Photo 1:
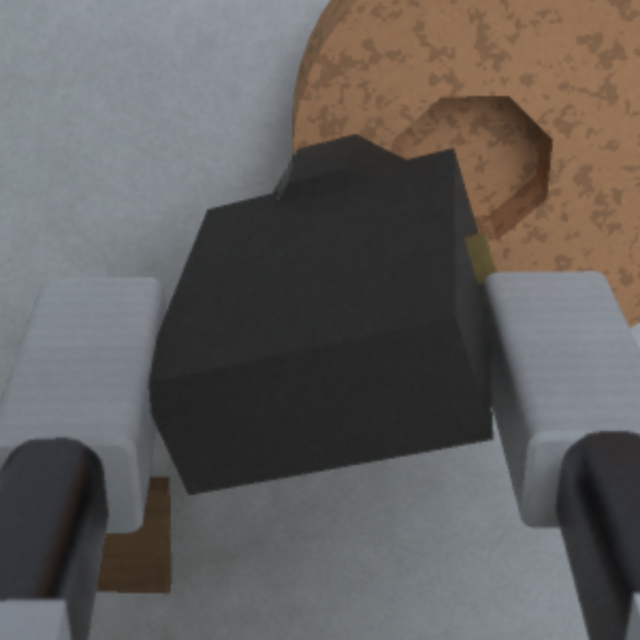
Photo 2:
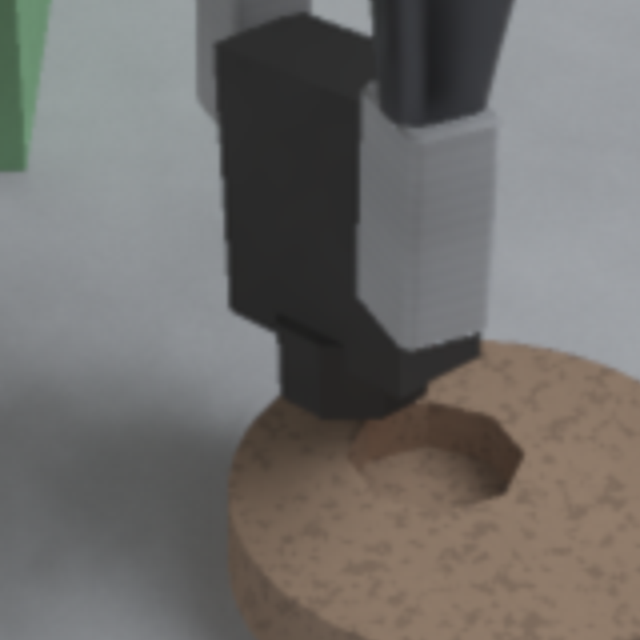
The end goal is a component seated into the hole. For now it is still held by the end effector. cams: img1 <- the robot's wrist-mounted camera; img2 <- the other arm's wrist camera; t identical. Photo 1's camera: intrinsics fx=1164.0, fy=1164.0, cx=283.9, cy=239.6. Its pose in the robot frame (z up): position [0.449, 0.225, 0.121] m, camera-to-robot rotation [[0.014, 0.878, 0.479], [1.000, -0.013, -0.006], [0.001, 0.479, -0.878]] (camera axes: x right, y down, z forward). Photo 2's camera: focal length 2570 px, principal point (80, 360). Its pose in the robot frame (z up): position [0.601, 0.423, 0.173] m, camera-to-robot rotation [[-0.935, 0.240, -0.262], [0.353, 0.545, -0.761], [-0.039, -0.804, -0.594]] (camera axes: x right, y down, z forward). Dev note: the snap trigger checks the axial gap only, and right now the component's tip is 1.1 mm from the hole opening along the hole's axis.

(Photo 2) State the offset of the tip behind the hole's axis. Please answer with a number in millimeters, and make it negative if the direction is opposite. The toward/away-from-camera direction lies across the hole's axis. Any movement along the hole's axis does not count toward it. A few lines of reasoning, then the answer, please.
Photo 2: tip at (354, 383), hole at (435, 455)
Photo 1: tip at (348, 202), hole at (470, 171)
Let g be the gap along the axis, d the offset away from photo 2's camera, and s the offset to the right in photo 2
s ≈ -8.5 mm
In photo 2 it looks 6.9 mm out along the axis: 0.78 g + 0.62 d + 0.01 s = 6.9
In photo 1 it looks -0.9 mm out along the axis: 0.45 g - 0.66 d - 0.6 s = -0.9
Solving: g = 1.1 mm, d = 9.9 mm
Answer: +9.9

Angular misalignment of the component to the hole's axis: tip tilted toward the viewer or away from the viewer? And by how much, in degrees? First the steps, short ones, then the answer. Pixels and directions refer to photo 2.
Tip at (354, 383)
30 mm back along its center line: (345, 121)
If it were straight, that would be at (362, 137)
The difference has a component of 17.6 px away from the viewer
At about 5.36 px/mm, that's 17.6 / 5.36 = 3.3 mm
Its rear end leans asin(3.3 / 30) = 6° that way, so its tip points toward the viewer
Answer: 6 deg toward

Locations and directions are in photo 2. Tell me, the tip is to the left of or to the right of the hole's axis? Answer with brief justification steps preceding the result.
Tip at (354, 383), hole at (435, 455)
Gap along the axis ≈ 1.1 mm
Pushed straight in, it lands at (354, 392)
Its miss has a component of 83.8 px to the left
Scale that way ≈ 9.82 px/mm
Offset = 83.8 / 9.82 = 8.5 mm
Answer: left

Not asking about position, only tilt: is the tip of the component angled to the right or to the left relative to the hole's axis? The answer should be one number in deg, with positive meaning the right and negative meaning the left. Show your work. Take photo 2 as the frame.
Tip at (354, 383)
30 mm back along its center line: (345, 121)
If it were straight, that would be at (362, 137)
The difference has a component of 17.5 px to the left
At about 10.28 px/mm, that's 17.5 / 10.28 = 1.7 mm
Its rear end leans asin(1.7 / 30) = 3° that way, so its tip points to the right
Answer: +3
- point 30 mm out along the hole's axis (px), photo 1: (521, 326)
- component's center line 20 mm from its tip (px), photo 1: (332, 301)
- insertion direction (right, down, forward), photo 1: [0.00, -0.48, 0.88]
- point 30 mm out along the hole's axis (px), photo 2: (449, 205)
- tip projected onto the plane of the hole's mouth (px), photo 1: (348, 197)
